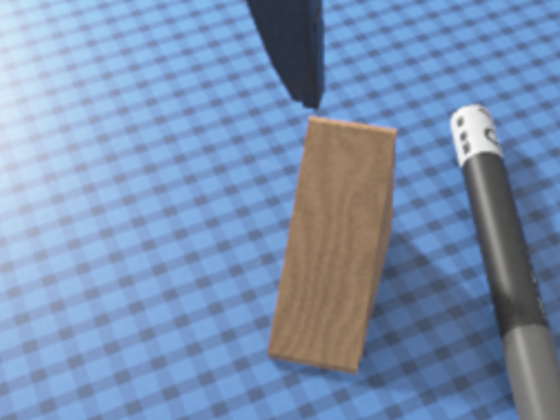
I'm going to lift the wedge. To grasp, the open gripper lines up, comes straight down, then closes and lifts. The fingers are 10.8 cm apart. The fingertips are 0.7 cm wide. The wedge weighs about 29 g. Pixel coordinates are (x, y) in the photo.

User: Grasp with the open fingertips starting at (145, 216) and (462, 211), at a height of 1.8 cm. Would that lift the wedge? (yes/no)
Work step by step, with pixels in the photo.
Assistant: Way in: clear.
The fingers overlap it by 2.9 cm from their tips.
Width at the pads: 2.9 cm
Once gripped, the pads press on it head-on.
Weight: about 29 g
Center of mass: (339, 236), 1.0 cm horizontally from the middle of where it's gripped
The pads can hold that.
Answer: yes
